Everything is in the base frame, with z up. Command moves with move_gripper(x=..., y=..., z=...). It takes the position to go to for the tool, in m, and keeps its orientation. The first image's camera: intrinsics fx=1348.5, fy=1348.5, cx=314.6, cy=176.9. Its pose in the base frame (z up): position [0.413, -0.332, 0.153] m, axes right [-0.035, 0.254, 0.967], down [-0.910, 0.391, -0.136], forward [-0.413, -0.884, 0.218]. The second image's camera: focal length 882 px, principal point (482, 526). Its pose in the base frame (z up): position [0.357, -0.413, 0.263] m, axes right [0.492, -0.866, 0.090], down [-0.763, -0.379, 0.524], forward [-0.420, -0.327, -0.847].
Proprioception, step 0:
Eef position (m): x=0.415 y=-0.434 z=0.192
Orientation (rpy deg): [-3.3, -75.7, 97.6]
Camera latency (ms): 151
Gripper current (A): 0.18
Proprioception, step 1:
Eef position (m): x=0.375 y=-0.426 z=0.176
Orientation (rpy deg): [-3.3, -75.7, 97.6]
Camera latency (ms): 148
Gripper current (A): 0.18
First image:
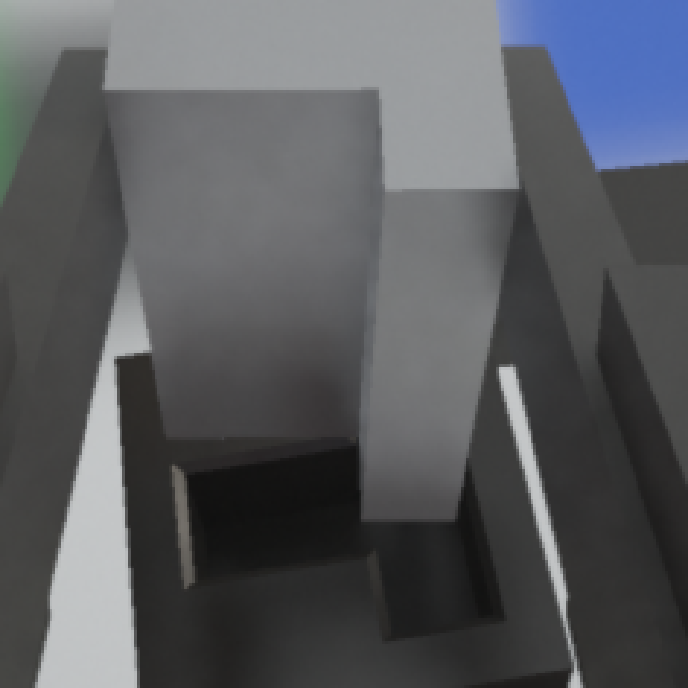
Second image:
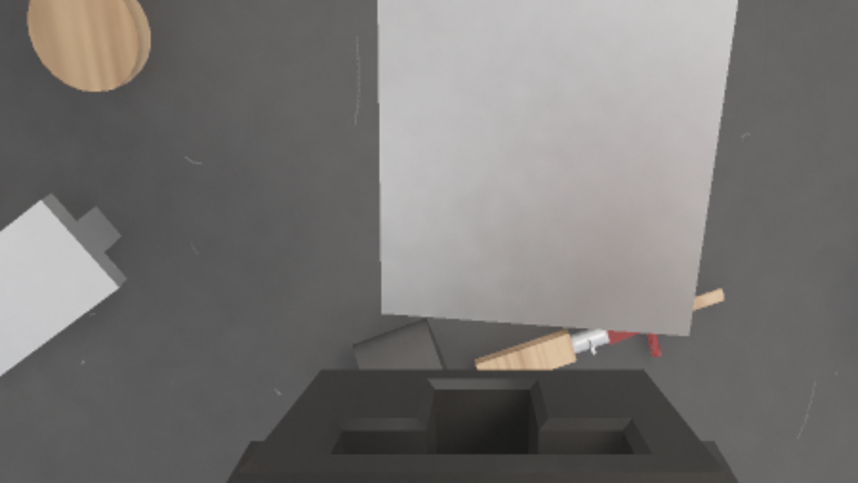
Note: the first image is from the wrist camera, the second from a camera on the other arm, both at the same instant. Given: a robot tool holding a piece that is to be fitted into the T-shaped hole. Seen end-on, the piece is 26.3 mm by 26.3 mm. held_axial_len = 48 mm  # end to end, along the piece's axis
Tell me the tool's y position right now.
-0.426

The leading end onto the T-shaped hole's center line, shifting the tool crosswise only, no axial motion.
move_gripper(x=0.372, y=-0.421, z=0.175)
